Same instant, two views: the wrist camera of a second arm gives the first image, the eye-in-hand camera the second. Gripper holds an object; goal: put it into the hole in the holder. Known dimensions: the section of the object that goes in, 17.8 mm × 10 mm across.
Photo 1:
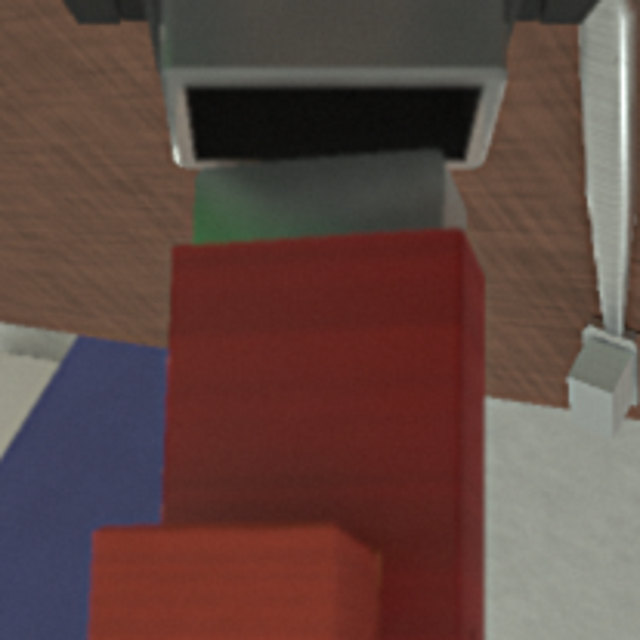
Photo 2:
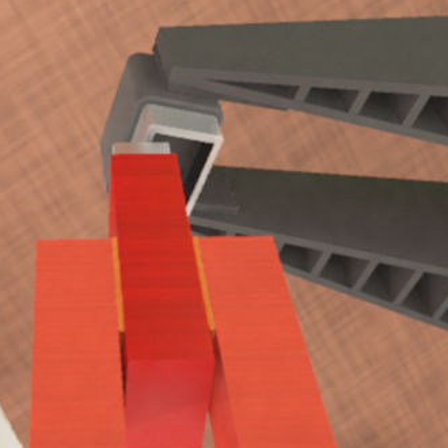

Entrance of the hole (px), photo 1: (331, 125)
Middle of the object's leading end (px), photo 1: (333, 183)
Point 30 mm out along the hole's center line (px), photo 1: (334, 555)
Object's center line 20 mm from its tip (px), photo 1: (328, 454)
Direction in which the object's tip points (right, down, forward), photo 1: [0.02, -0.98, 0.19]
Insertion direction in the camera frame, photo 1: [0.00, -0.97, 0.24]
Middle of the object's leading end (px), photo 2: (138, 179)
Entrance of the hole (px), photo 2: (168, 178)
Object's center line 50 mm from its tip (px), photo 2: (164, 390)
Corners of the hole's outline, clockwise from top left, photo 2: (155, 132), (215, 143), (180, 220), (124, 212)
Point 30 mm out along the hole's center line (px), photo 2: (194, 293)
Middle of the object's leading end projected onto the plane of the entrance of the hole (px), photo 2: (137, 174)
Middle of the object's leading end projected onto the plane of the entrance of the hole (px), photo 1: (333, 164)

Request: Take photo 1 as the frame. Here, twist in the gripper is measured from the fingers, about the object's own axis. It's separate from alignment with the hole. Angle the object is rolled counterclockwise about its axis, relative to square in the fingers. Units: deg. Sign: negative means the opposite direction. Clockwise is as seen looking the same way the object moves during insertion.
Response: 0

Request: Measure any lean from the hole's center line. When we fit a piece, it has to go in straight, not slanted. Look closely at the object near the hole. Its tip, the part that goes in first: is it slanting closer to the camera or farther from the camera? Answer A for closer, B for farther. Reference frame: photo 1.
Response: A

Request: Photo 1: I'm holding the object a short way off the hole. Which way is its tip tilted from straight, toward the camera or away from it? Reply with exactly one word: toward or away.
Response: toward

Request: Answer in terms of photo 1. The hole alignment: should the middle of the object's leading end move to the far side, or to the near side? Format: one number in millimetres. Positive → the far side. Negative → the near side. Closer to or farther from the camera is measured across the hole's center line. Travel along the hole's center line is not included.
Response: -6.2

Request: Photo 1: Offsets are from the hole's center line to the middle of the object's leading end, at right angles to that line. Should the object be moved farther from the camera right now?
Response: No

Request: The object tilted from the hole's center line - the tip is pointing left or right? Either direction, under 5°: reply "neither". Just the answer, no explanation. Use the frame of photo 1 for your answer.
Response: neither

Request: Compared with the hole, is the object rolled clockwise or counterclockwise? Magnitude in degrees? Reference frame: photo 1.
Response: Counterclockwise, 15°

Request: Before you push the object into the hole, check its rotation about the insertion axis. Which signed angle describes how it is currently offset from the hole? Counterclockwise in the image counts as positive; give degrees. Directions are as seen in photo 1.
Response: +15°
